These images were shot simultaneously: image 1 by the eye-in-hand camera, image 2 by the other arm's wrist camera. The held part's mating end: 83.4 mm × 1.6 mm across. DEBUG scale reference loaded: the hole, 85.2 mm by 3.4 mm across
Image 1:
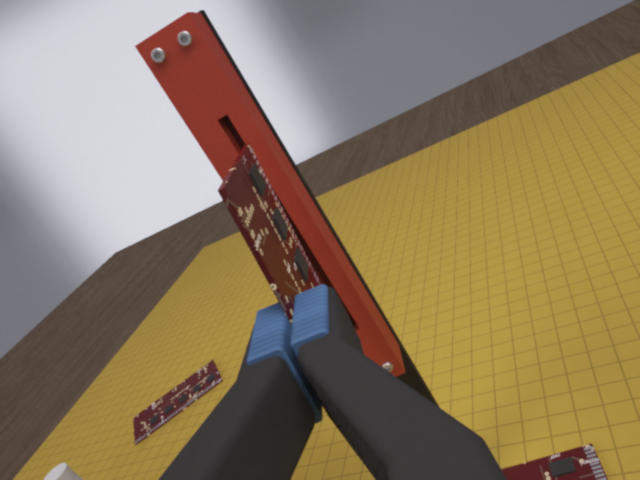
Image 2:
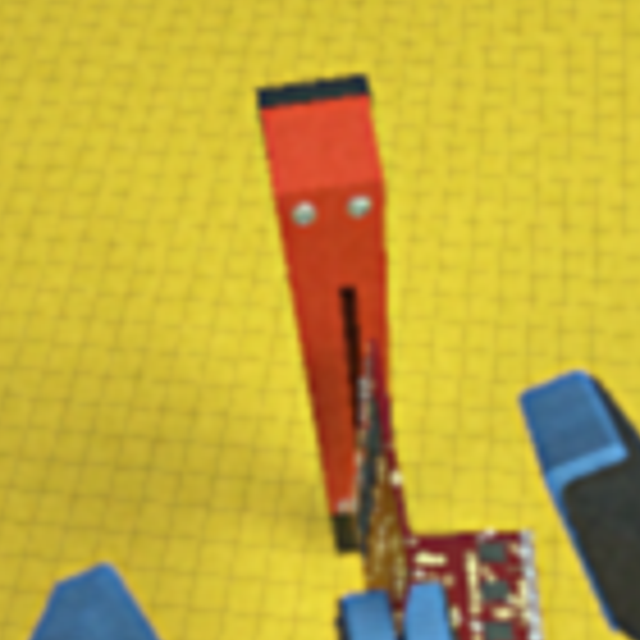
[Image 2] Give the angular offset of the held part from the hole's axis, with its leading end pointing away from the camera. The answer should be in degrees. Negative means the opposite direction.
0
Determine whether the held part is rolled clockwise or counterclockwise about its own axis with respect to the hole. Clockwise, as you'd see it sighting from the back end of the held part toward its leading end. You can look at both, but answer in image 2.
clockwise
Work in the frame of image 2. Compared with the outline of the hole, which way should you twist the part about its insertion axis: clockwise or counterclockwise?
Twist it counterclockwise.
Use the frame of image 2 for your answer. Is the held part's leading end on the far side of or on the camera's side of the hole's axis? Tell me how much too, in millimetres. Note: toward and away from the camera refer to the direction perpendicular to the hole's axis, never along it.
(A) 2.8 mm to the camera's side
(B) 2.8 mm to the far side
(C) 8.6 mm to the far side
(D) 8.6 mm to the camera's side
C
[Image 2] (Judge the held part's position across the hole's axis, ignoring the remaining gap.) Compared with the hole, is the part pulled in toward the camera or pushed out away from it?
Pushed out
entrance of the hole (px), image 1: [294, 232]
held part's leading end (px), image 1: [306, 261]
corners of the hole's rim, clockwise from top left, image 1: [217, 120], [227, 115], [359, 328], [351, 332]
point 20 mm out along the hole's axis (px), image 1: [291, 257]
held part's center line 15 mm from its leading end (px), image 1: [305, 282]
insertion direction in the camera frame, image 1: [0.00, -0.38, 0.93]
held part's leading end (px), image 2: [362, 435]
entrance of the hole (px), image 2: [357, 393]
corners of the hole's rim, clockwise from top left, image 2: [338, 287], [357, 285], [371, 471], [357, 473]
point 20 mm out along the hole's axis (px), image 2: [371, 477]
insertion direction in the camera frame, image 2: [-0.15, -0.86, 0.49]
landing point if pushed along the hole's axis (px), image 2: [358, 411]
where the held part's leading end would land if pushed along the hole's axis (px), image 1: [307, 254]
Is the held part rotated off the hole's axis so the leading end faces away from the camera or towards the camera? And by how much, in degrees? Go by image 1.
0°
